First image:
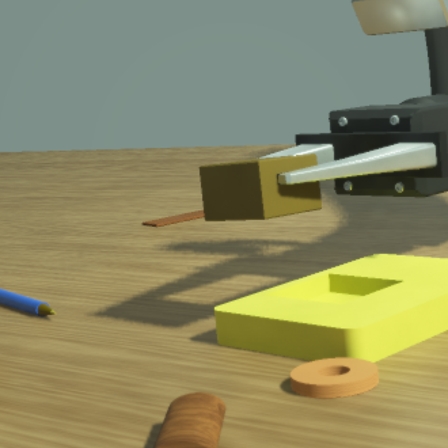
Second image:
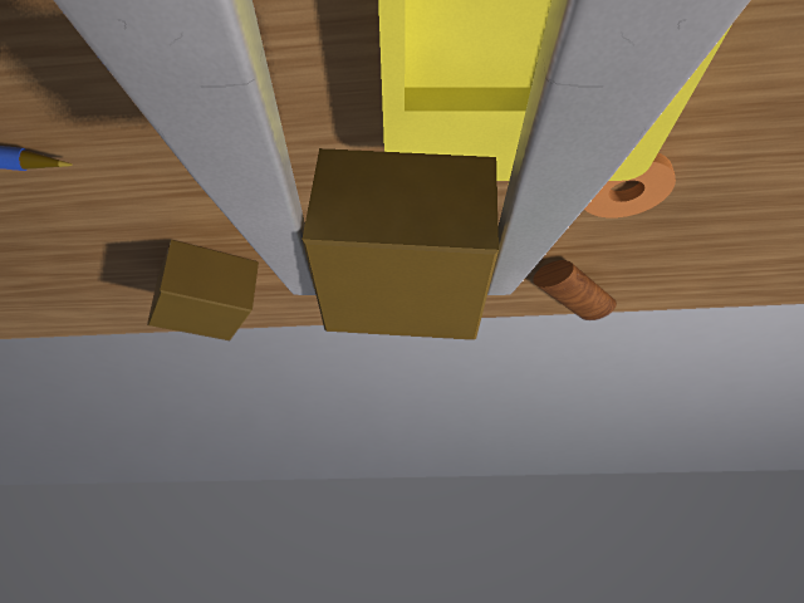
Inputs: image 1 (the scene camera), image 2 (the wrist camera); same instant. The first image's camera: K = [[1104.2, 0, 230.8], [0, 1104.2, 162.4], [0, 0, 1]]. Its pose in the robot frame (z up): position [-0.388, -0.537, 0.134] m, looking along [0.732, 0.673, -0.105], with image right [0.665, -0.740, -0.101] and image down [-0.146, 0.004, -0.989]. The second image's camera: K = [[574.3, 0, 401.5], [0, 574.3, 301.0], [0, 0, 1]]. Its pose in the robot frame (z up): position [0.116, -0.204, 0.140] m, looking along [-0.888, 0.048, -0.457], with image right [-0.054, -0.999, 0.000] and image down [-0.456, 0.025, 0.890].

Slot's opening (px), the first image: (334, 287)
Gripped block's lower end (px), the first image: (263, 215)
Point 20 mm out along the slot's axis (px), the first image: (330, 246)
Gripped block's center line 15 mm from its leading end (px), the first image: (260, 183)
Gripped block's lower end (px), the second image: (406, 207)
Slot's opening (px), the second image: (498, 40)
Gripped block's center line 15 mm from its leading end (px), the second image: (403, 256)
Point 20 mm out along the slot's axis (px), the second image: (505, 98)
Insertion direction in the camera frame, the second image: [0.00, -0.89, 0.46]
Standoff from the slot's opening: 37.2 mm
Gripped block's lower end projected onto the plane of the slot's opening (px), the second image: (406, 99)
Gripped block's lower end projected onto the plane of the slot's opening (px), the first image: (271, 292)
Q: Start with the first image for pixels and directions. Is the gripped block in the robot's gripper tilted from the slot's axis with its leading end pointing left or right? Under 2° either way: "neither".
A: neither
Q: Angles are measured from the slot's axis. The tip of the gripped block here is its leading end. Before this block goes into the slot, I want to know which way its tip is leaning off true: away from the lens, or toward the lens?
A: Toward the lens
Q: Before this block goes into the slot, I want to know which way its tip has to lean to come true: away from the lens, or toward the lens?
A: Away from the lens
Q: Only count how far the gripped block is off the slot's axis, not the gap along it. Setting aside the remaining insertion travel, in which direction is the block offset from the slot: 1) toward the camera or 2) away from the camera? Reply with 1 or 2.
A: 2
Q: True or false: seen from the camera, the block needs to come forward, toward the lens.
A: True
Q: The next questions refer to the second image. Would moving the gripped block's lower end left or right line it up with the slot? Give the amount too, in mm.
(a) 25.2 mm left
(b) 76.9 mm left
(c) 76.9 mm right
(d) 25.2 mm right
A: d
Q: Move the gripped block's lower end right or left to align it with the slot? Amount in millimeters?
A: 25.2 mm right
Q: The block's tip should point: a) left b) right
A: a
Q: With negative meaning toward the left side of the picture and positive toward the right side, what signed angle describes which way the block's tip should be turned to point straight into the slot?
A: -3°
